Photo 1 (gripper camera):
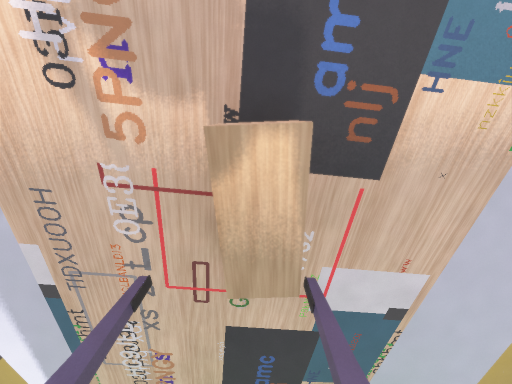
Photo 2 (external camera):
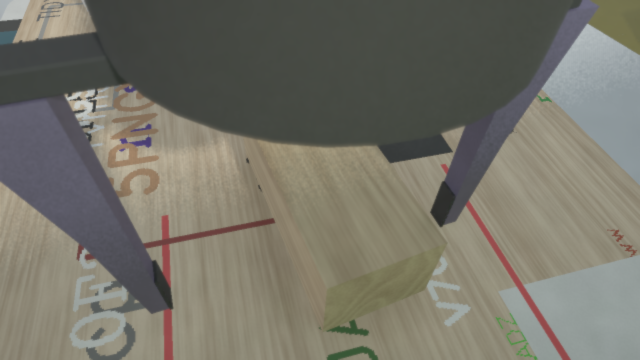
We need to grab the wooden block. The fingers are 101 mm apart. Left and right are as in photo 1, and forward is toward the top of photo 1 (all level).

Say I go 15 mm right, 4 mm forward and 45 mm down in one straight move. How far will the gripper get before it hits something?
About 39 mm
